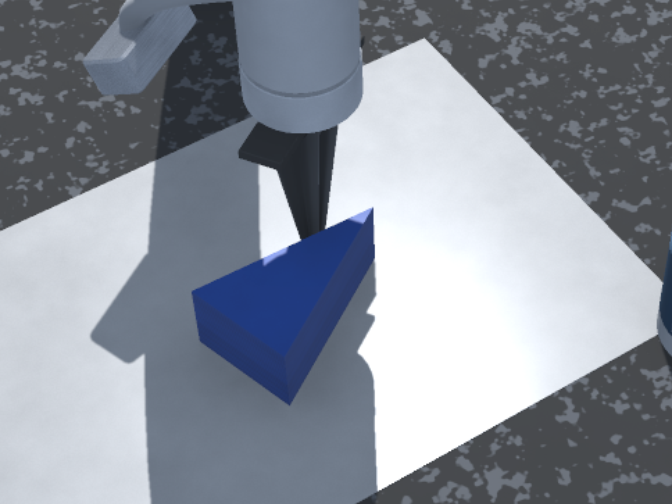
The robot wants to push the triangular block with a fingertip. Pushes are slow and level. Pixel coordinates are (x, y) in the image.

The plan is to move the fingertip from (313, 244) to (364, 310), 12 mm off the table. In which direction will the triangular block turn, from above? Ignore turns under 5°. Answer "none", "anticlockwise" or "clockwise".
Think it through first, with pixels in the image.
In the image, it goes mostly down.
The center of mass is at (286, 308). Projected to the push's height, it's at (287, 319).
The push's line passes right of the center of mass.
Pushing down, right of the center of mass, turns it clockwise.
Answer: clockwise
